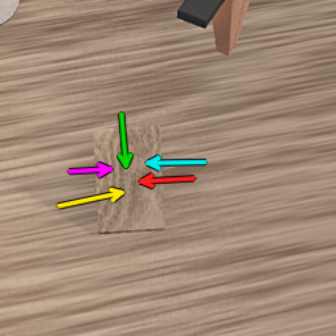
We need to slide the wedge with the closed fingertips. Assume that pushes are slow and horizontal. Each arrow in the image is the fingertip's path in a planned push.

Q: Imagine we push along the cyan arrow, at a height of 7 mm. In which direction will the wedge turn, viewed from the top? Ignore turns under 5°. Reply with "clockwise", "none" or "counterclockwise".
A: counterclockwise
